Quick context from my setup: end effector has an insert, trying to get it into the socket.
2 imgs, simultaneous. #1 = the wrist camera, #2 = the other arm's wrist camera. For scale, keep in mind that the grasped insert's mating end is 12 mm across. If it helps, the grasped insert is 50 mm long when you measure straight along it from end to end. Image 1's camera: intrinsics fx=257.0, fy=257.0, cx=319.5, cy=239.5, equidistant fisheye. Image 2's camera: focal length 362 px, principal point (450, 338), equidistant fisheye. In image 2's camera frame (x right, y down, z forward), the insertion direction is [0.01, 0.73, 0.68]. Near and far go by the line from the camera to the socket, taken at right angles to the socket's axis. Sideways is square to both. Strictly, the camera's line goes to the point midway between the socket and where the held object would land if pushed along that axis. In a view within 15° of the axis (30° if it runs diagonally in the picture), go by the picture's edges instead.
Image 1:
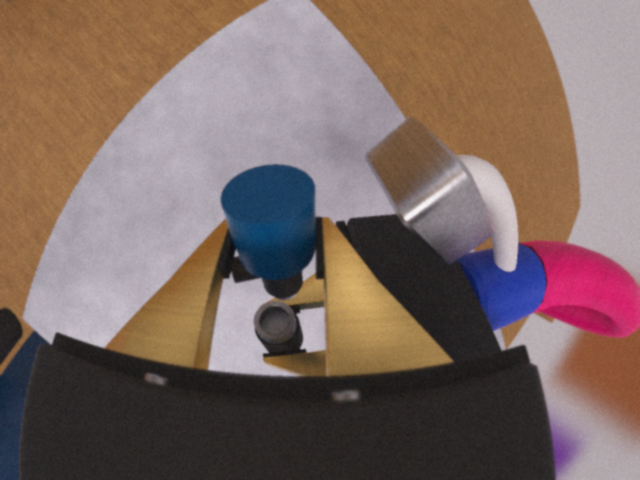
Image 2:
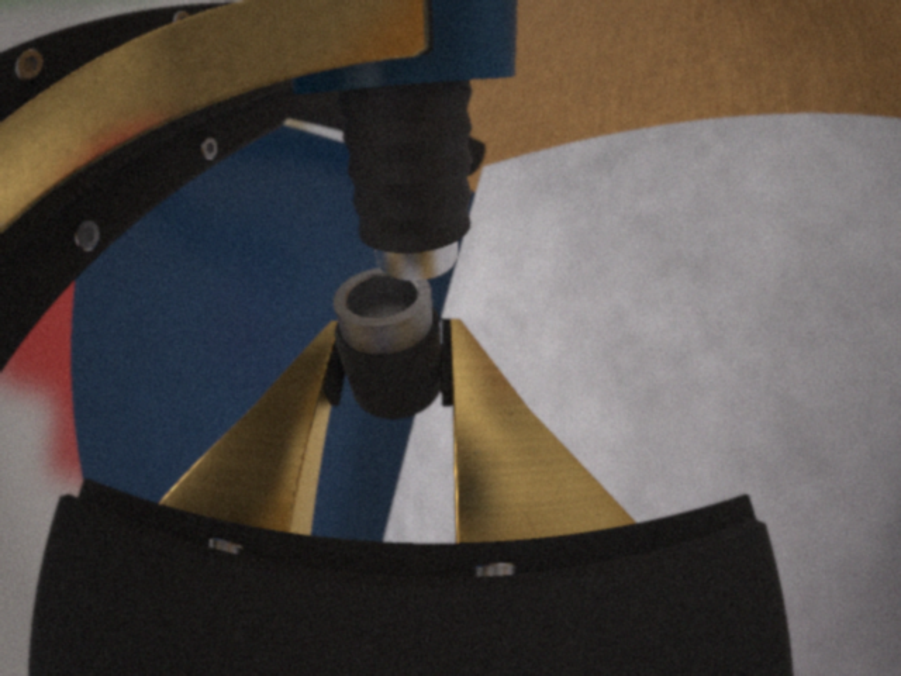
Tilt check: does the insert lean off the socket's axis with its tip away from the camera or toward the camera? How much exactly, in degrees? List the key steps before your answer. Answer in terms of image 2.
If it were straight, the insert would be seen about 60° from end-on
It's seen about 57° from end-on
Its tail end leans 60 - 57 = 3° toward the camera, so its tip points away from the camera
So: away, 3°

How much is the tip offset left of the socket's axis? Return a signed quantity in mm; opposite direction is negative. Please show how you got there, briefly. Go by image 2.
Tip at (417, 257), socket at (381, 293)
Gap along the axis ≈ 11.6 mm
Pushed straight in, it lands at (421, 317)
Its miss has a component of 37.0 px right
Scale that way ≈ 5.69 px/mm
Offset = 37.0 / 5.69 = 6.5 mm
So: -6.5

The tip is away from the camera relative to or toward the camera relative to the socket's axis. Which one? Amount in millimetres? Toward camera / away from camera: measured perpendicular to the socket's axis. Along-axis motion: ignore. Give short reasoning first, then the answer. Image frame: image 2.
Image 2: tip at (417, 257), socket at (381, 293)
Image 1: tip at (284, 288), socket at (273, 319)
Let g be the gap along the axis, d the offset away from image 2's camera, and s the offset to the right in image 2
s ≈ 6.5 mm
In image 2 it looks 4.4 mm out along the axis: 0.82 g + 0.57 d - 0.03 s = 4.4
In image 1 it looks 9.3 mm across the axis (right is positive): -0.99 d + 0.15 s = 9.3
Solving: g = 11.4 mm, d = -8.4 mm
So: toward, 8.4 mm

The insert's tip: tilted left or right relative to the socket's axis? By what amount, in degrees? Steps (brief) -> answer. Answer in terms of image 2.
Tip at (417, 257)
20 mm back along its center line: (406, 122)
If it were straight, that would be at (408, 121)
The difference has a component of 1.9 px left
At about 8.23 px/mm, that's 1.9 / 8.23 = 0.2 mm
Its tail end leans asin(0.2 / 20) = 1° that way, so its tip points right
So: right, 1°

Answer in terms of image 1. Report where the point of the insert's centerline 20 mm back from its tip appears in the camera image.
(278, 258)

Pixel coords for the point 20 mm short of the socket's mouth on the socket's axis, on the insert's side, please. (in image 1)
(263, 297)

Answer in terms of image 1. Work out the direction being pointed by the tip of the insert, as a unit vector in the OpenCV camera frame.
[-0.01, 0.66, 0.75]

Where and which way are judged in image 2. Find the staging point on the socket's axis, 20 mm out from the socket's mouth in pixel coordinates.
(366, 190)

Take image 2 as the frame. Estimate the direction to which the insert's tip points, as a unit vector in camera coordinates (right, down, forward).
[0.02, 0.70, 0.72]

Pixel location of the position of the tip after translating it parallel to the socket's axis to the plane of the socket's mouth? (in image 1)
(288, 301)

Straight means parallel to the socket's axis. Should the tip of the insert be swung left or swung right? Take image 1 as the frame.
It should be swung right.

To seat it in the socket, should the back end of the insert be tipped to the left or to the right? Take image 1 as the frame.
left
